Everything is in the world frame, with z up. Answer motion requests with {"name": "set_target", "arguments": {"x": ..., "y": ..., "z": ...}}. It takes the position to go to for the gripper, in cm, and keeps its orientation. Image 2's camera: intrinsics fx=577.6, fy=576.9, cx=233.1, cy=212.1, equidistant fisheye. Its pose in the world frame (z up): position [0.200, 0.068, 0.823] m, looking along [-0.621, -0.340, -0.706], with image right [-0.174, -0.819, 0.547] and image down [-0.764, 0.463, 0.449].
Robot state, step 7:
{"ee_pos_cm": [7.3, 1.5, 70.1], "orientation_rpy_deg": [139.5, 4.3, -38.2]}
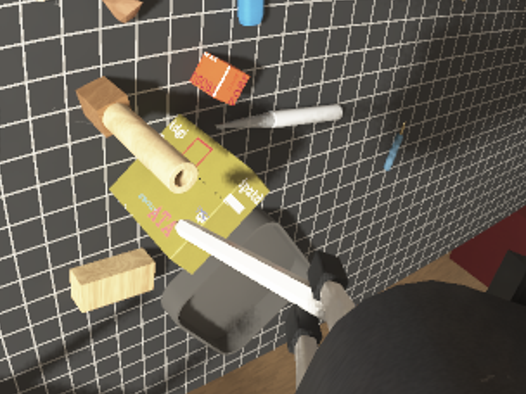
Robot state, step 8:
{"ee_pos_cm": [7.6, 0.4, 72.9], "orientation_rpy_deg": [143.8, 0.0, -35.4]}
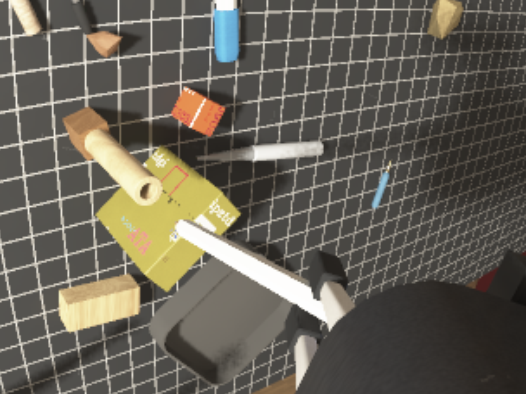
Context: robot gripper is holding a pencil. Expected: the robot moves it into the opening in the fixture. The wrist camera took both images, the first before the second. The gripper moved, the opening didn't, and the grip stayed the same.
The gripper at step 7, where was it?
[7.3, 1.5, 70.1]
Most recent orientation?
[143.8, 0.0, -35.4]
